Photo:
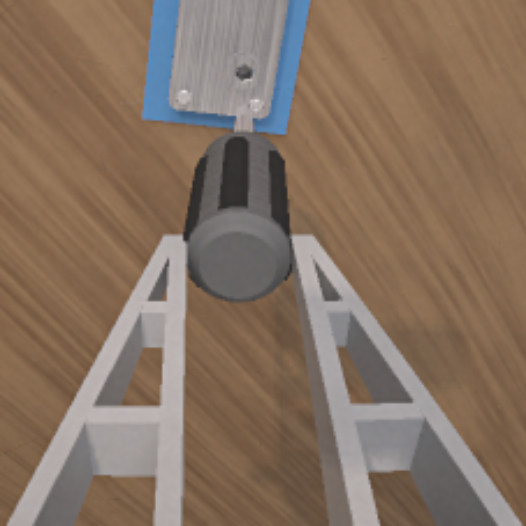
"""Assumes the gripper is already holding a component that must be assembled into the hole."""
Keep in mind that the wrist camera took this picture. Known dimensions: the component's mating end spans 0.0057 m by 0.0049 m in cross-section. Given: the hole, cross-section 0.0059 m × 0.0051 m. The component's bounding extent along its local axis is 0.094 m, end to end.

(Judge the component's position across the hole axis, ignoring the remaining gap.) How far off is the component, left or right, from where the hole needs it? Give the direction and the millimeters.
2.0 mm left
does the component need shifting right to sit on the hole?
yes
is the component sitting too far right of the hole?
no
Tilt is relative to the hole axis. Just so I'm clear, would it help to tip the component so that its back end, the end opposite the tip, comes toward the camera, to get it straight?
No
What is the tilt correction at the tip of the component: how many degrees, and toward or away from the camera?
3.9° toward the camera
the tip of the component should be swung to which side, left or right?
left
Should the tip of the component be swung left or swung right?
It should be swung left.
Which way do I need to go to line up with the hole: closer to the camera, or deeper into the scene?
Closer to the camera.
